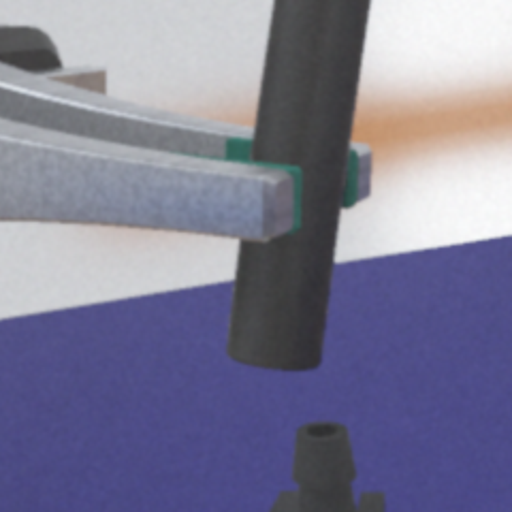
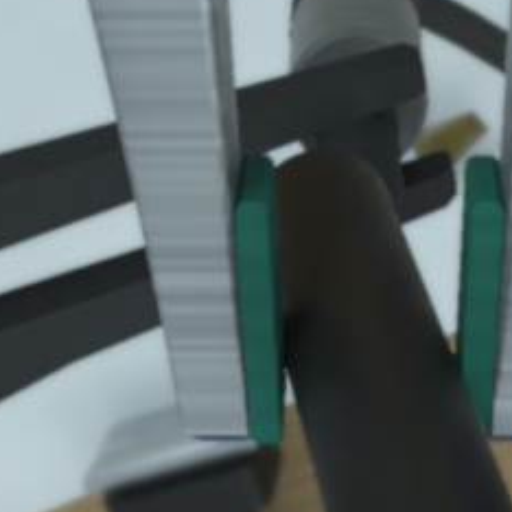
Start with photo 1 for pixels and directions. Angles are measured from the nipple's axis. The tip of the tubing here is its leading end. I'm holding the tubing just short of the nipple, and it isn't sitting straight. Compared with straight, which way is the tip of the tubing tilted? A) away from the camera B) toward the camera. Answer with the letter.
B

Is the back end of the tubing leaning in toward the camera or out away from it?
away

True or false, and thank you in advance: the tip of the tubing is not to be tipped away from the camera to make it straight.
False

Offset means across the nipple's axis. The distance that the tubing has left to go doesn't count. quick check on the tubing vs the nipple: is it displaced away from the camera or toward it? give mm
toward the camera, 1 mm

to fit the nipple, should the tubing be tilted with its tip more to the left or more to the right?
right

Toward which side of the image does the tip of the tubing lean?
Left

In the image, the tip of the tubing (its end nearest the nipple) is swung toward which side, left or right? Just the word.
left

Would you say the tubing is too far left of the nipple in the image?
Yes
